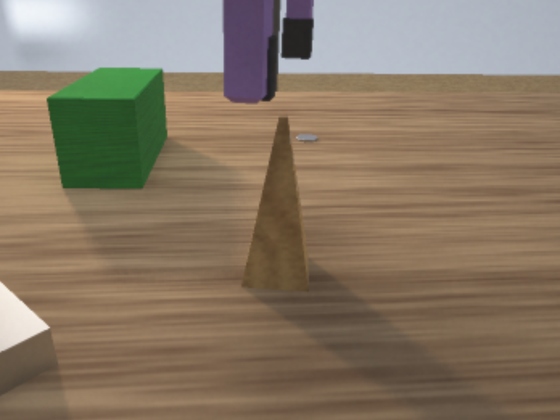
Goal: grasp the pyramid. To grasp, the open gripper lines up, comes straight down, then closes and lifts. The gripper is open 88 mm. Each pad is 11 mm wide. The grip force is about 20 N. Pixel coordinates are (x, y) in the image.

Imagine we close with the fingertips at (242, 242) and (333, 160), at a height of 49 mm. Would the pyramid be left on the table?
Yes.
